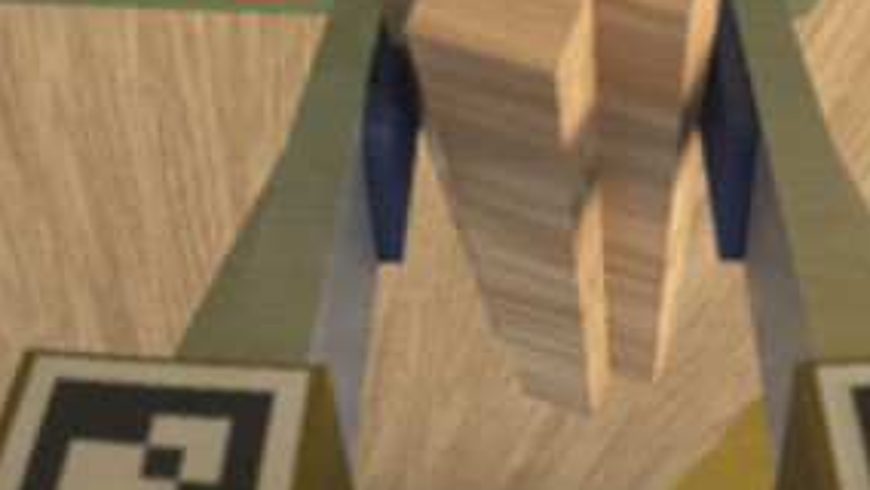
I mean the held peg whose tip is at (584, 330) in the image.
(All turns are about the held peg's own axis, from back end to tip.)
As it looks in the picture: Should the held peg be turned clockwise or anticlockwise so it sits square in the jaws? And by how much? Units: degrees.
anticlockwise, 19°
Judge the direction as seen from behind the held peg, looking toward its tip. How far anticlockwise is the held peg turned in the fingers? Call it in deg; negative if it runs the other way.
-19
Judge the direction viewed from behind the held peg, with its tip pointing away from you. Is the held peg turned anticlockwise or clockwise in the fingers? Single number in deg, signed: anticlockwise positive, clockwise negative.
-19
